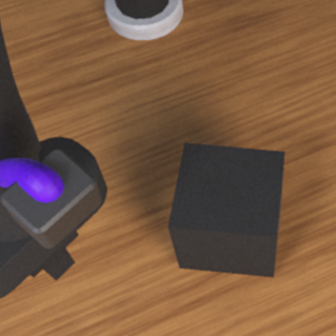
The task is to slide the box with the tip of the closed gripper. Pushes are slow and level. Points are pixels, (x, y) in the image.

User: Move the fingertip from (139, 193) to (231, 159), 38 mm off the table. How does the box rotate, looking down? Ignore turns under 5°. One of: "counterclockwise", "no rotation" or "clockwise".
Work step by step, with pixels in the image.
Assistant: In the image, it goes mostly right.
The center of mass is at (230, 211).
The push's line passes above the center of mass.
Pushing right, above the center of mass, turns it clockwise.
Answer: clockwise
